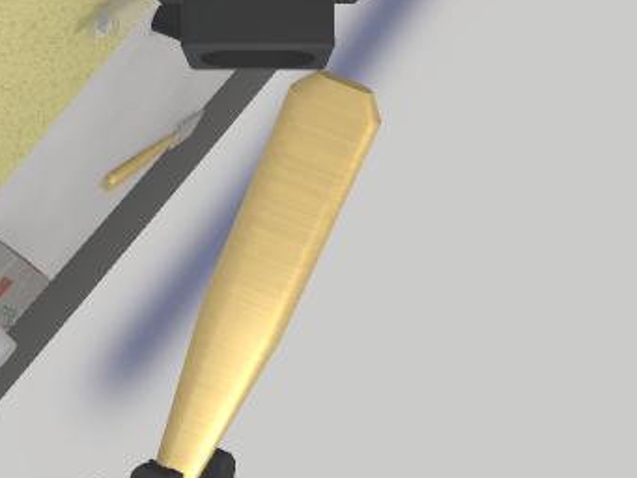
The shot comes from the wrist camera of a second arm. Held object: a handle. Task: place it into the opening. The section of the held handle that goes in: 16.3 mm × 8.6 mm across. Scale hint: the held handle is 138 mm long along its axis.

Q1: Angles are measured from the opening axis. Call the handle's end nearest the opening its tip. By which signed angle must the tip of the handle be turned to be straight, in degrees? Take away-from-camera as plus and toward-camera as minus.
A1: +27°

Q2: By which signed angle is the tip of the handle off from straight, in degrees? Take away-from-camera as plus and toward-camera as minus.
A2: -27°

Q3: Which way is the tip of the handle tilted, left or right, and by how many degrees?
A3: Right, 22 degrees

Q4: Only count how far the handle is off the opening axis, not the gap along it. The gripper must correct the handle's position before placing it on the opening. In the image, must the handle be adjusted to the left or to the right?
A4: To the left
